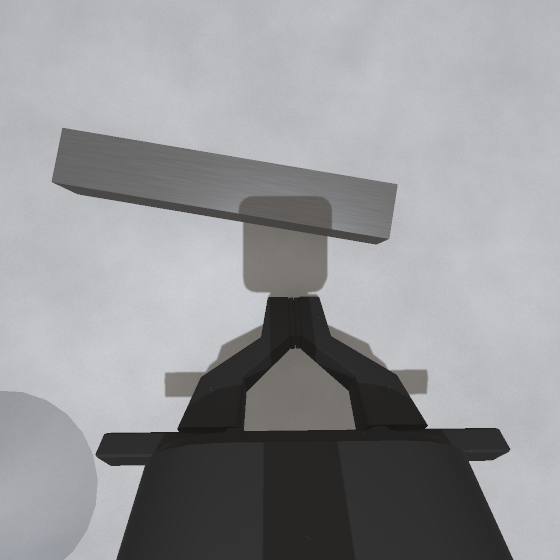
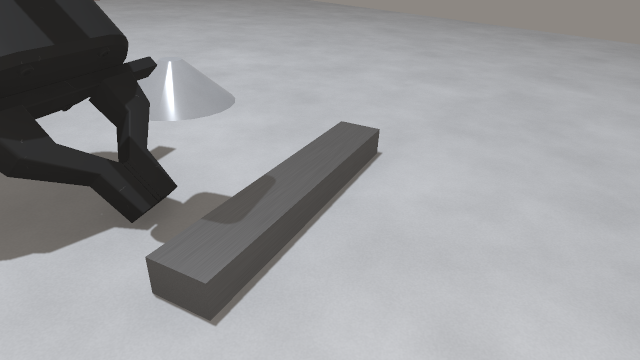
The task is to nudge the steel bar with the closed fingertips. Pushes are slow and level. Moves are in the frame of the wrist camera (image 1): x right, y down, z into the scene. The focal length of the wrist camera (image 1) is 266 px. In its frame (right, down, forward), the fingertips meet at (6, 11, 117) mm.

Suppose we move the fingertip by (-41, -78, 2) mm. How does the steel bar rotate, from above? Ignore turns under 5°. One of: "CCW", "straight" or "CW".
CCW

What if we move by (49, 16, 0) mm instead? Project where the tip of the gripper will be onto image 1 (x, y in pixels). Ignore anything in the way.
(405, 341)

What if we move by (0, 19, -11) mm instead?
(294, 353)
